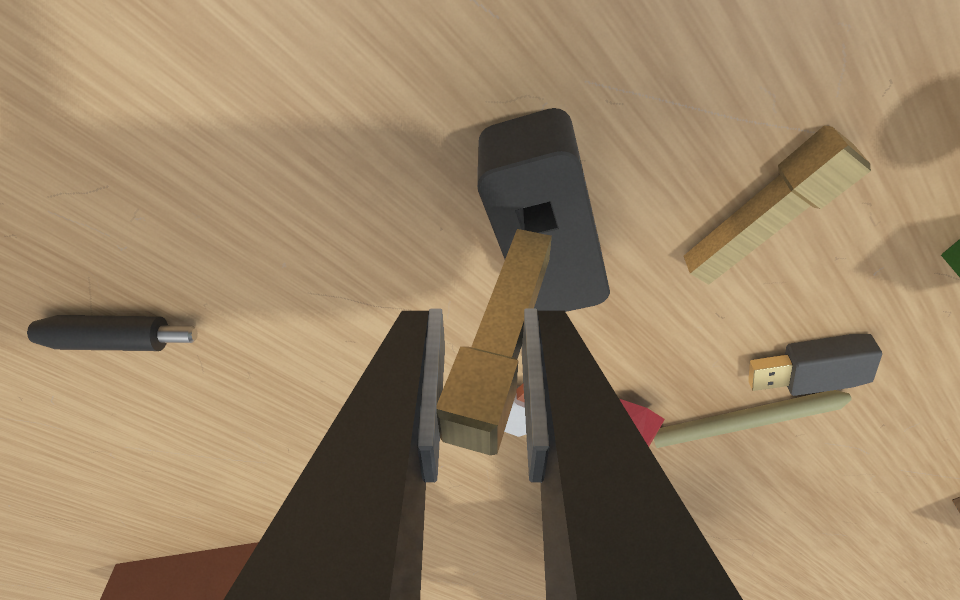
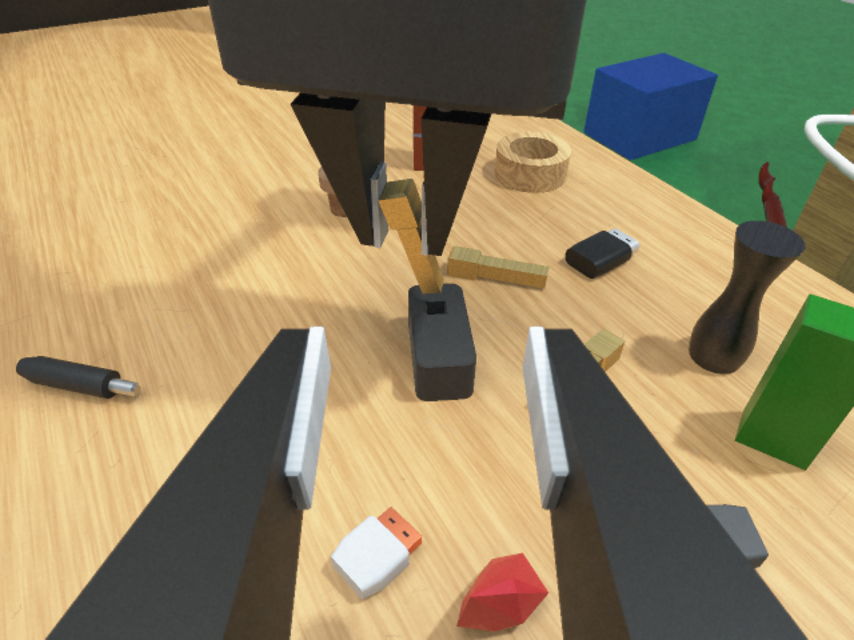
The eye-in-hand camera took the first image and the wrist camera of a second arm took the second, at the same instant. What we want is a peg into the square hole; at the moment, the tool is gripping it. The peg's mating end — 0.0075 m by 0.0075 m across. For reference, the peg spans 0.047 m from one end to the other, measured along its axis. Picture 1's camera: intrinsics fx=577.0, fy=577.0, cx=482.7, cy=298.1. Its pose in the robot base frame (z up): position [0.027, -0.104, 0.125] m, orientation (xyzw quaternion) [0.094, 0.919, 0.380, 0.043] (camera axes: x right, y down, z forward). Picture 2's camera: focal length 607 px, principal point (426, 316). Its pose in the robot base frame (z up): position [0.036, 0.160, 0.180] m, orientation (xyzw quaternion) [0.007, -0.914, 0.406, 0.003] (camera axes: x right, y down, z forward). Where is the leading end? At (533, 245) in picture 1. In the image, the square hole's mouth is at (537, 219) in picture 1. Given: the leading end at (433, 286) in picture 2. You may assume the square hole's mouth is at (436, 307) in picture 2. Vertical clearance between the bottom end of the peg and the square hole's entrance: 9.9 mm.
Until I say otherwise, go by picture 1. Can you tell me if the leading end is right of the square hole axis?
no
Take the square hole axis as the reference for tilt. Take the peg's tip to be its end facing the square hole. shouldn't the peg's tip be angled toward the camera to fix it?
no
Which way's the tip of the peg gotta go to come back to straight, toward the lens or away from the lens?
Away
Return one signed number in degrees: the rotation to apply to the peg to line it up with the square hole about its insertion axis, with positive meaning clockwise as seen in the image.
-17.8
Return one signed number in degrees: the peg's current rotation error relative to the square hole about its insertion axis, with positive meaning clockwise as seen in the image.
17.8
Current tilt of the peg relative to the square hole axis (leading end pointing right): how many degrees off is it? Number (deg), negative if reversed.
17.2
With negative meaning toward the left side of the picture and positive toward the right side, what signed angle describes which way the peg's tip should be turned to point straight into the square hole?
-17.2°
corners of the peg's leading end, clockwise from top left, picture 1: (517, 228), (551, 235), (549, 260), (516, 253)
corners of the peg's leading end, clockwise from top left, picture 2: (426, 281), (444, 279), (440, 292), (422, 293)
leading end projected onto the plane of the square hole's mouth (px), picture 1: (531, 217)
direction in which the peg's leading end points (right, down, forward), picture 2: [0.29, 0.69, 0.66]
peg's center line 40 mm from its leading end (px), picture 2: (401, 203)
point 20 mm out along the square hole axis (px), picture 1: (543, 279)
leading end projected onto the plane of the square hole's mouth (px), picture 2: (433, 305)
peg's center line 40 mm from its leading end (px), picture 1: (477, 403)
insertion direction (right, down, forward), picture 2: [-0.01, 0.74, 0.67]
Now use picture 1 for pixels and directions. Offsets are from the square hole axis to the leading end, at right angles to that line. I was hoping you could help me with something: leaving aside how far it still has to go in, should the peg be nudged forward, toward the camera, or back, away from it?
back
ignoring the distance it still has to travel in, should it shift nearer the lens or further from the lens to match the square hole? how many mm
further from the lens, 0.9 mm
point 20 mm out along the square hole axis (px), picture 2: (437, 267)
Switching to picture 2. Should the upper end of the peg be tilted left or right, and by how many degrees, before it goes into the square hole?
Right, 17.3 degrees
